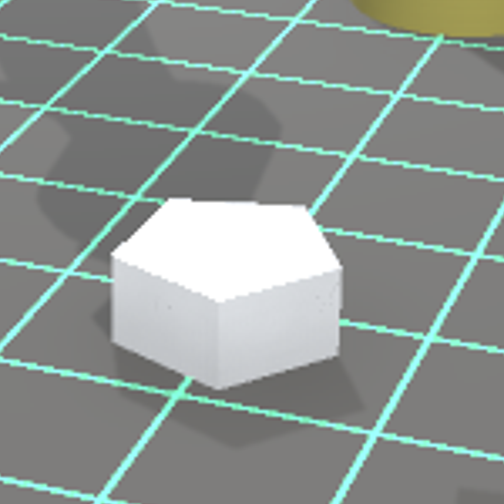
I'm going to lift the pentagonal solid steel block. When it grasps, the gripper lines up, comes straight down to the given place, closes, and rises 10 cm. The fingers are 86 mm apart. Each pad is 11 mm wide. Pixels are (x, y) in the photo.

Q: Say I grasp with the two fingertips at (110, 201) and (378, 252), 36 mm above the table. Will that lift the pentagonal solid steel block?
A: No
